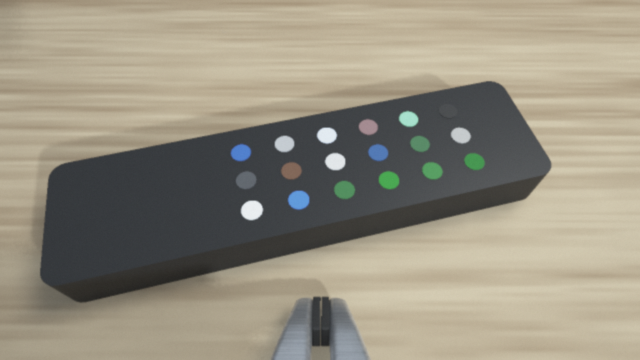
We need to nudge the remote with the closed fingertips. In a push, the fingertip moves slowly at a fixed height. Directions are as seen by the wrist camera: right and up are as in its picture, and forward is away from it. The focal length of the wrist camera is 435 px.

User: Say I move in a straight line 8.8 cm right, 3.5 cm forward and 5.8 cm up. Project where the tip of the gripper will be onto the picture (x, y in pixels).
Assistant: (536, 138)

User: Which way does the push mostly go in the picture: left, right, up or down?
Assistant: right

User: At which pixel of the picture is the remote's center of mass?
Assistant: (303, 182)

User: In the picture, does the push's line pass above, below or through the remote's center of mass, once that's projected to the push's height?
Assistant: Below it

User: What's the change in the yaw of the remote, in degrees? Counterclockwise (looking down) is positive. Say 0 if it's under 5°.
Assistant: 10
